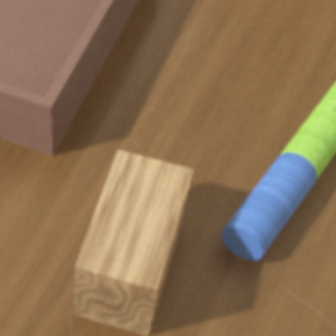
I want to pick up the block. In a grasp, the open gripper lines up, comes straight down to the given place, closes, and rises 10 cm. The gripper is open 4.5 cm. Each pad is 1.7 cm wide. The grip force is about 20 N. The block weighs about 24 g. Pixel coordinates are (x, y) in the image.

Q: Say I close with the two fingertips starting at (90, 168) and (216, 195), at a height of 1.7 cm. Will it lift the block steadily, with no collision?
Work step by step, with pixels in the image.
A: Way in: clear.
The fingers overlap it by 1.7 cm from their tips.
Width at the pads: 2.5 cm
Once gripped, the pads press on it head-on.
Weight: about 24 g
Center of mass: (133, 243), 2.2 cm horizontally from the middle of where it's gripped
The pads can hold that.
Answer: Yes.
